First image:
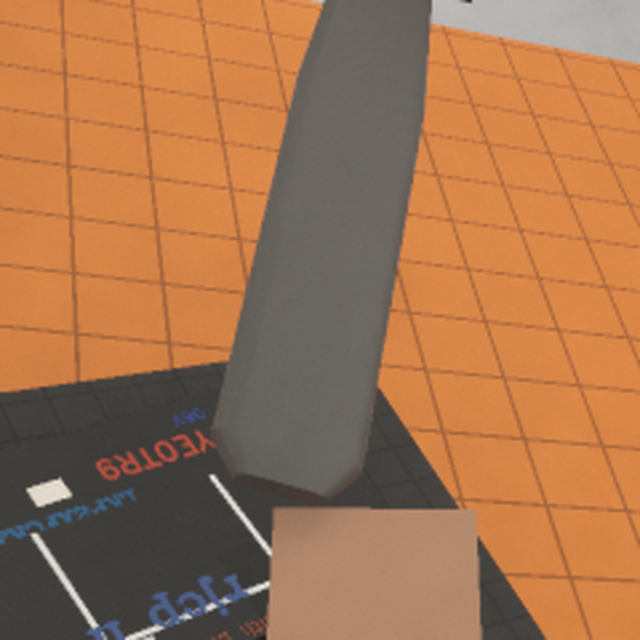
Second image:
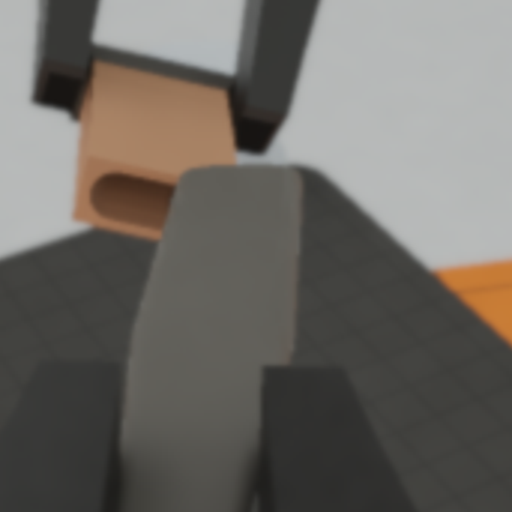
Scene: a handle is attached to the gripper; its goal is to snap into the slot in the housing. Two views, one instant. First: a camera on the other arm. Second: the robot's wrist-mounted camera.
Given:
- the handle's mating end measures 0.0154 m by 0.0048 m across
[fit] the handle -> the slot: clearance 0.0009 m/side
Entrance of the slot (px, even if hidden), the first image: x=375, y=532
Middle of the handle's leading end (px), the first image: x=279, y=489
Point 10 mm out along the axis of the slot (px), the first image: x=375, y=449
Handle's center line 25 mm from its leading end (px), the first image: x=322, y=283
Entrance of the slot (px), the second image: x=156, y=205
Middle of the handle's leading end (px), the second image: x=241, y=175
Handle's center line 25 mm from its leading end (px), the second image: x=229, y=244
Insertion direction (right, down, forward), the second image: [-0.03, -0.35, 0.94]
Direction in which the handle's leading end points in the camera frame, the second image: [0.09, -0.25, 0.96]
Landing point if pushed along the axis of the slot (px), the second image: x=240, y=172
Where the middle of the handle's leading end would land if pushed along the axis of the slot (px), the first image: x=279, y=495
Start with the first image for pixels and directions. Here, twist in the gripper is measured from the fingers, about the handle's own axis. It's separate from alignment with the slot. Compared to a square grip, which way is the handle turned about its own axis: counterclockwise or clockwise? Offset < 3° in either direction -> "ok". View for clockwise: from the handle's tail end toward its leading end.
Counterclockwise
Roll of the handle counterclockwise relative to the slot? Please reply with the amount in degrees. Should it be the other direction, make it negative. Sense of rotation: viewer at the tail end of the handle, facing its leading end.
18
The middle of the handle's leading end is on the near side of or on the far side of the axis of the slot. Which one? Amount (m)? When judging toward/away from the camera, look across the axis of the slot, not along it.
0.006 m to the near side
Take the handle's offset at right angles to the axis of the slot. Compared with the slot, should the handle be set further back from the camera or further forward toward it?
Further back
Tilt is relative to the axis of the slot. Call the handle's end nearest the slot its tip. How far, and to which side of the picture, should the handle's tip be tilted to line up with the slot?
8° to the right
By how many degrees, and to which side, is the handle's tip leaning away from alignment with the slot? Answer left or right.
8 degrees, left
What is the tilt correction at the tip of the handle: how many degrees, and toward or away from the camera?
4° toward the camera
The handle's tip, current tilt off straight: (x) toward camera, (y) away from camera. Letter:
y
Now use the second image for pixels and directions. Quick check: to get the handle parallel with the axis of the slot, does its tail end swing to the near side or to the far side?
Far side
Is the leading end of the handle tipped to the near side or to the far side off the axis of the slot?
Far side
